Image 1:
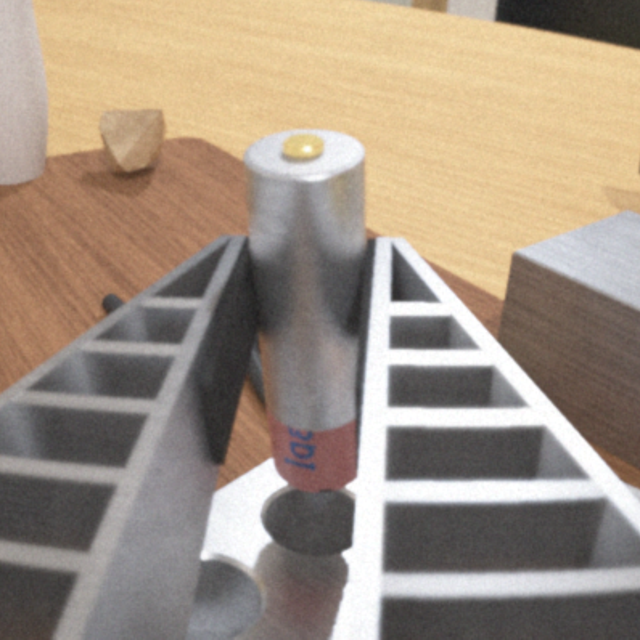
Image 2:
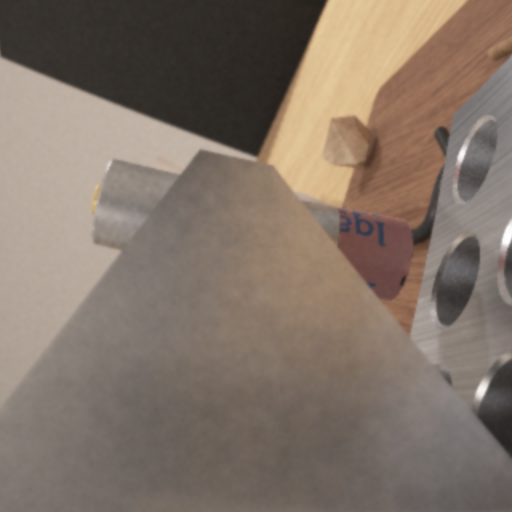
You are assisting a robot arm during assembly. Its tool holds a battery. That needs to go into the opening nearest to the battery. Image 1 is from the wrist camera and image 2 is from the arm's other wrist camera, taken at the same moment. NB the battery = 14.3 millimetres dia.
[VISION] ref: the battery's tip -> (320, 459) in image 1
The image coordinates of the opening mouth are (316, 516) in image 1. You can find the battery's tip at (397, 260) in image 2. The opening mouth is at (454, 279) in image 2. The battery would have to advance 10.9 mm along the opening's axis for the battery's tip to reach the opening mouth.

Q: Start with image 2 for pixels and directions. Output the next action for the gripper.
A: Swing the battery's back end 8° toward the top of the picture and 3° to the far side, pivoting on its tip. Then slide it straight in.
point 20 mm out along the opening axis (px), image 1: (323, 414)
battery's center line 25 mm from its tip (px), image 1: (312, 325)
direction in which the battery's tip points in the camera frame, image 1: [-0.01, 0.89, 0.46]
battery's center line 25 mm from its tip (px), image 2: (253, 234)
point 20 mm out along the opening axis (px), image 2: (348, 247)
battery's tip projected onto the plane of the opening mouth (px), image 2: (453, 276)
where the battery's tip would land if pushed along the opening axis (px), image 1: (316, 512)
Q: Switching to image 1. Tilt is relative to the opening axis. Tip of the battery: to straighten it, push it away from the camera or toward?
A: Toward
